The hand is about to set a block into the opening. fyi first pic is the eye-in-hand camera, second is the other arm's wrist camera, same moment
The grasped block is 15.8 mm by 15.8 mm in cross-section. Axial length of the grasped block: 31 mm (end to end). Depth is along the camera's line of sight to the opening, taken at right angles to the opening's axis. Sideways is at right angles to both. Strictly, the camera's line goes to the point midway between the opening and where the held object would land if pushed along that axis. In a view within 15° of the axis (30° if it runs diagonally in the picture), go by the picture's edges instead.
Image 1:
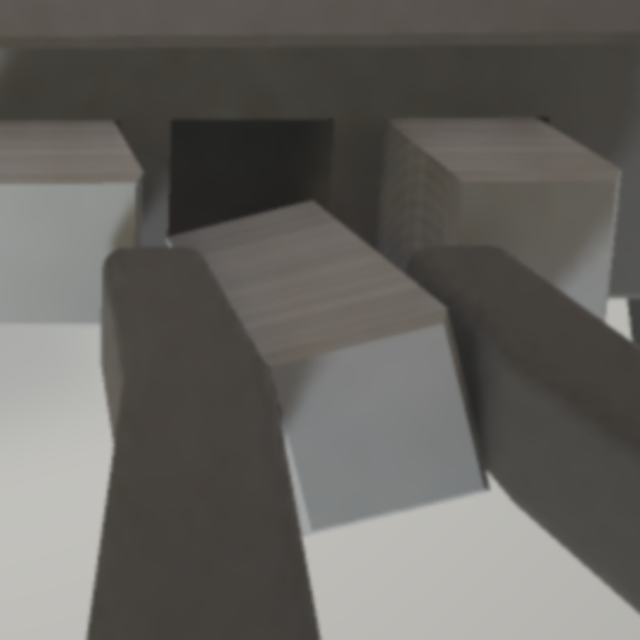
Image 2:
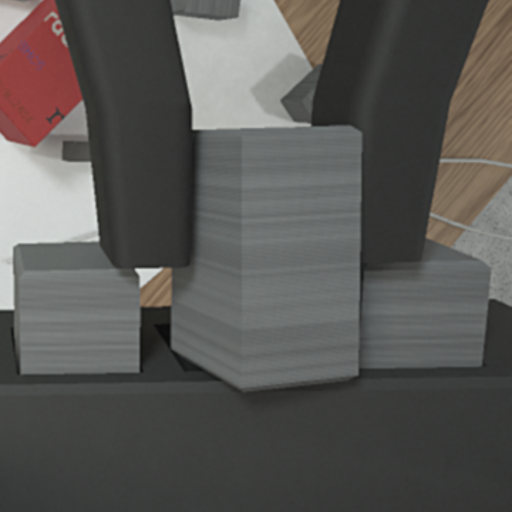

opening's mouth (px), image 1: [249, 195]
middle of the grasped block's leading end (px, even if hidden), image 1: [254, 287]
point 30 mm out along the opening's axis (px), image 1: [362, 340]
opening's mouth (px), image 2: [226, 344]
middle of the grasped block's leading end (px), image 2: [258, 367]
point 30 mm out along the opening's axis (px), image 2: [234, 137]
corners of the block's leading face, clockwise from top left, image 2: [180, 355], [271, 346], [347, 380], [243, 391]
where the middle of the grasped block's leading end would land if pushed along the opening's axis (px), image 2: [258, 375]
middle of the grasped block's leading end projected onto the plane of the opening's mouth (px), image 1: [251, 282]

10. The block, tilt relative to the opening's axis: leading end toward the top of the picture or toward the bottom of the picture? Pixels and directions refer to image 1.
down

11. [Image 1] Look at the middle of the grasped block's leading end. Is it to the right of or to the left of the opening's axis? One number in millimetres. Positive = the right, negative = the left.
+0.8

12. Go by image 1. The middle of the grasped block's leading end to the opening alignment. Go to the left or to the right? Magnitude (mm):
0.8 mm left

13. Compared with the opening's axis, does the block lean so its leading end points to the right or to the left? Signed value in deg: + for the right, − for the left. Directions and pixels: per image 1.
0

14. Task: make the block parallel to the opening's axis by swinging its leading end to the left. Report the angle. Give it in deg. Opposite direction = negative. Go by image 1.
0

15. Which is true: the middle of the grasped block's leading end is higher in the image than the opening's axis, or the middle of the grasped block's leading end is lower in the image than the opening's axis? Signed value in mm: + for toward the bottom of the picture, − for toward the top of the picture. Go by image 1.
+9.9

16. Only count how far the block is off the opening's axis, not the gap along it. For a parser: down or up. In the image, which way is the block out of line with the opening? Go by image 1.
down

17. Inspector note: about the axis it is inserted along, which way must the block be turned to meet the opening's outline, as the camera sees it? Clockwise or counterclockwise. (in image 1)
clockwise

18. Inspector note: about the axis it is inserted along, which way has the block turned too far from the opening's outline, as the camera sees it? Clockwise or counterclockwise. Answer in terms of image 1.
counterclockwise

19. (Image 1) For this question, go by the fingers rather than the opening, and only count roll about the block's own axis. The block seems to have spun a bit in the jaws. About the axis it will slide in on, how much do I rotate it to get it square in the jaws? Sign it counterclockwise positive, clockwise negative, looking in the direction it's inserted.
-14°

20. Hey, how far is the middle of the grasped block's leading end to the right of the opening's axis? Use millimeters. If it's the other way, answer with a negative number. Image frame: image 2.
+4.1

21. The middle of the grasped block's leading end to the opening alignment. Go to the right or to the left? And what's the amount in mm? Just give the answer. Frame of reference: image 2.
4.1 mm left

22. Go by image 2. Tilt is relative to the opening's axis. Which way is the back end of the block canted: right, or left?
It's canted left.

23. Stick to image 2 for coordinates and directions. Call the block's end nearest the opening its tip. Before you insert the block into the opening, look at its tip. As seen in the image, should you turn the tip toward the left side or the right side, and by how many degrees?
The left side, 2 degrees
